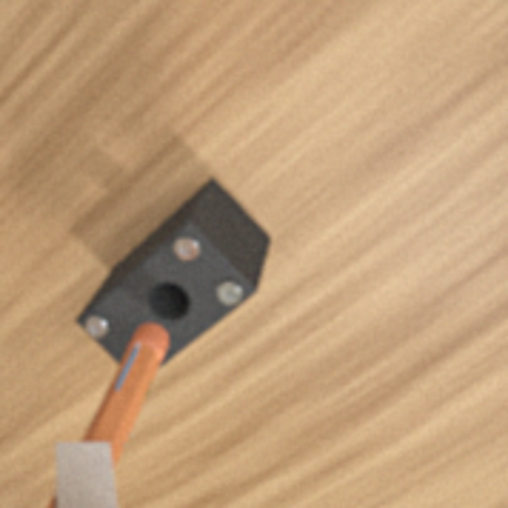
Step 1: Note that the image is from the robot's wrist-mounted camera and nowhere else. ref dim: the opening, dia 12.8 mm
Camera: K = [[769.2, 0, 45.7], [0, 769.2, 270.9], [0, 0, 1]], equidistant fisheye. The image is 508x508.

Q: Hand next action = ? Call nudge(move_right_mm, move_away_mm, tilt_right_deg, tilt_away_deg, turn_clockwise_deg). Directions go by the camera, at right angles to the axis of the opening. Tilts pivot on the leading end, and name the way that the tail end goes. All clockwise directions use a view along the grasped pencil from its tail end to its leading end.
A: nudge(-0.4, -2.6, -1, -3, 0)

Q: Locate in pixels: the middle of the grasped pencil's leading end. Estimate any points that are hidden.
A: [152, 336]

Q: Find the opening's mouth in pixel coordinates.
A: [169, 301]

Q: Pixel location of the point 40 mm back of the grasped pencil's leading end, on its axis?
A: [111, 426]

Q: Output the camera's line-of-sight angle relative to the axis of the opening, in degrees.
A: 29°

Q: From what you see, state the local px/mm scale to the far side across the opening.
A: 3.0

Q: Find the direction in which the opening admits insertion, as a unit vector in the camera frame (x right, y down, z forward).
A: [0.36, -0.40, 0.85]

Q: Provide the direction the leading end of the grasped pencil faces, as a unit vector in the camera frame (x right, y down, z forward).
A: [0.35, -0.45, 0.82]

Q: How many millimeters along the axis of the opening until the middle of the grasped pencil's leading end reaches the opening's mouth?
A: 17.0 mm

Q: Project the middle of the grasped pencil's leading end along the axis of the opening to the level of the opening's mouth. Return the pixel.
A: [166, 309]
